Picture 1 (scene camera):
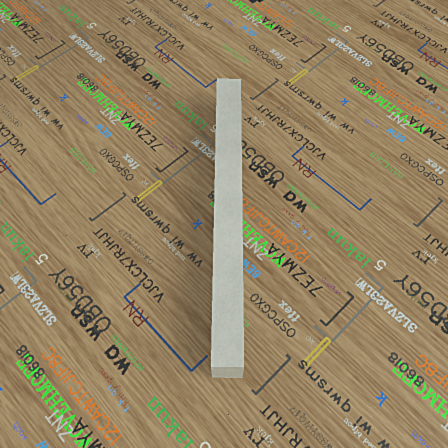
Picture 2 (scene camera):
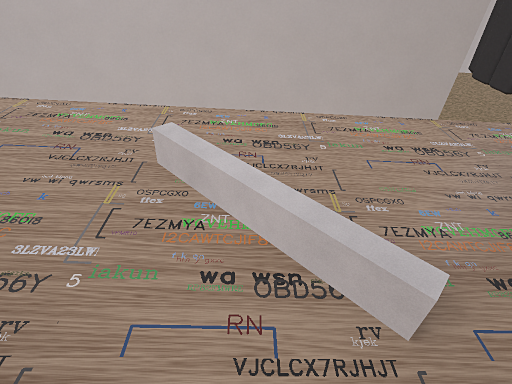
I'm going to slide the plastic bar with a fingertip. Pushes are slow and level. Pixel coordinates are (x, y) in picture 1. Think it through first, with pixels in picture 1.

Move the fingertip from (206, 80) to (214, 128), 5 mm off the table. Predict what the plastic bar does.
Center of mass: (228, 211)
Looking along the push, its line passes 1 mm left of the center of mass.
That leaves almost no lever to turn it.
Answer: It slides along with almost no turn.
